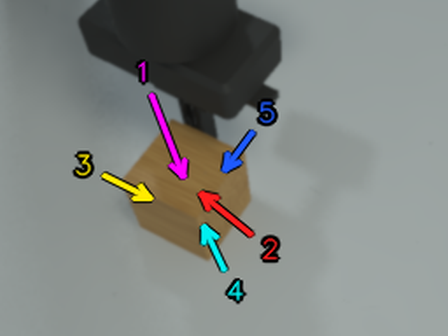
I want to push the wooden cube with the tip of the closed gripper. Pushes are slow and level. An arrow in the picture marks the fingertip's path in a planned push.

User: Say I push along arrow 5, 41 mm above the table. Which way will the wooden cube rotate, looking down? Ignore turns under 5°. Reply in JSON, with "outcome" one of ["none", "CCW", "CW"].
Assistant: {"outcome": "CW"}
